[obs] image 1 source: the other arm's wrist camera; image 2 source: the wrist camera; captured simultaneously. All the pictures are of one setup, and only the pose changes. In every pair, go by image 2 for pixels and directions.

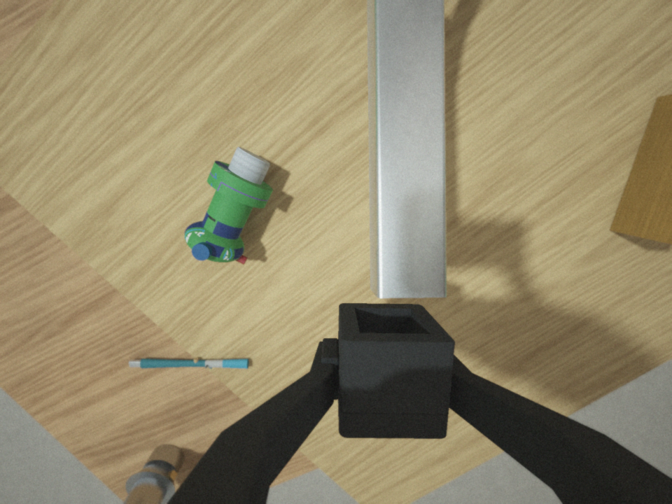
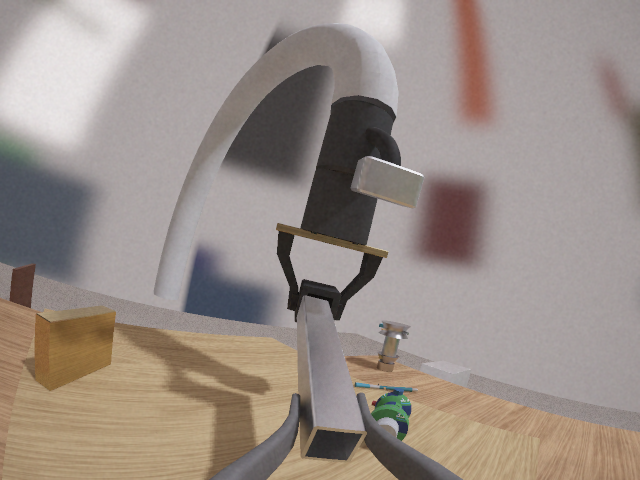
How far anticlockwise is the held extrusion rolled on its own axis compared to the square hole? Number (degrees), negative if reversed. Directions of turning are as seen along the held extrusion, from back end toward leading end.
-2
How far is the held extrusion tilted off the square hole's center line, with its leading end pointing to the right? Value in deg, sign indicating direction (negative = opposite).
2
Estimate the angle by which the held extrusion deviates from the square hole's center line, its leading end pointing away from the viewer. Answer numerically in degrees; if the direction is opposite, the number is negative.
-8
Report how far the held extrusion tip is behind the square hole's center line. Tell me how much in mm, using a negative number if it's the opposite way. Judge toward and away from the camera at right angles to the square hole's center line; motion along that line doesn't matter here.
-2
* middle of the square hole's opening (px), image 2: (317, 308)
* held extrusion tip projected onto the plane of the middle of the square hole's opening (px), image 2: (311, 306)
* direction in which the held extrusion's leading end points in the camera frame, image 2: [-0.08, -0.17, 0.98]

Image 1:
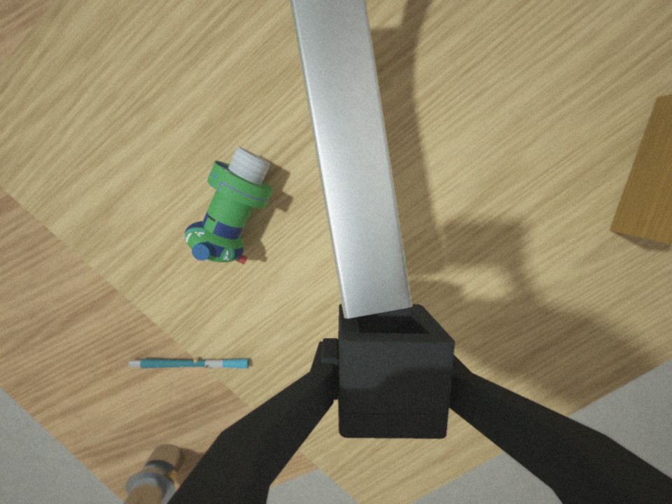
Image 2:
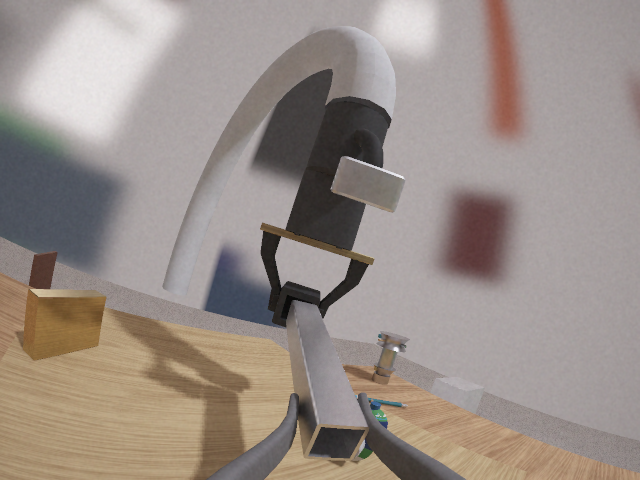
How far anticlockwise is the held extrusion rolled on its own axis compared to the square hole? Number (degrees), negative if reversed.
1
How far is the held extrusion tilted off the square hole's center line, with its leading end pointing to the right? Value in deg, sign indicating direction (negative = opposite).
-11
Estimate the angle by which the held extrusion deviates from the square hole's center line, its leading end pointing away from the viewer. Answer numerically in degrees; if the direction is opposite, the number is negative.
-5
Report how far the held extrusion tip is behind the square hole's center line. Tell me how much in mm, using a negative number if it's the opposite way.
0
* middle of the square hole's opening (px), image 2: (295, 310)
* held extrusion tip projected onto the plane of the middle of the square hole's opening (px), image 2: (302, 312)
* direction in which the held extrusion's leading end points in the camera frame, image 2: [-0.15, -0.14, 0.98]

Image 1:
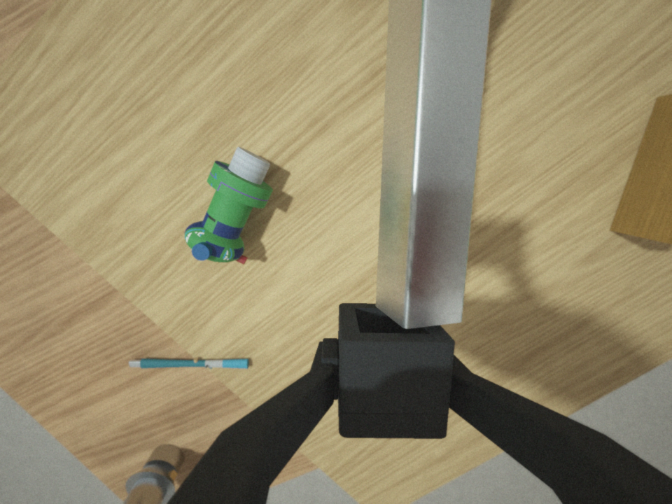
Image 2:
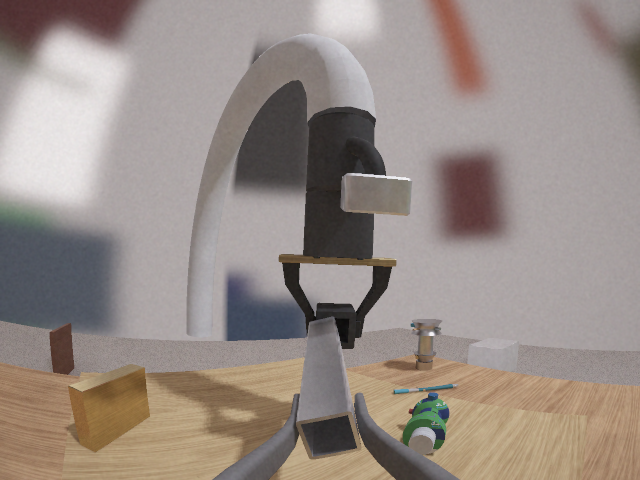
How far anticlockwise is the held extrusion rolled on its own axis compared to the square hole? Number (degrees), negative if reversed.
17
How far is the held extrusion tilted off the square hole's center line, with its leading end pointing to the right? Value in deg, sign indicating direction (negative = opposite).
0
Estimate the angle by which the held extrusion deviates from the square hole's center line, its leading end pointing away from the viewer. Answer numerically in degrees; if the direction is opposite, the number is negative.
0
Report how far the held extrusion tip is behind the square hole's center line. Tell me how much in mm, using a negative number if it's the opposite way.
-1
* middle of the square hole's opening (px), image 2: (335, 330)
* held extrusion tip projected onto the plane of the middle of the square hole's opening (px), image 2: (324, 330)
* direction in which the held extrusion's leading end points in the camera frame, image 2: [0.00, 0.00, 1.00]
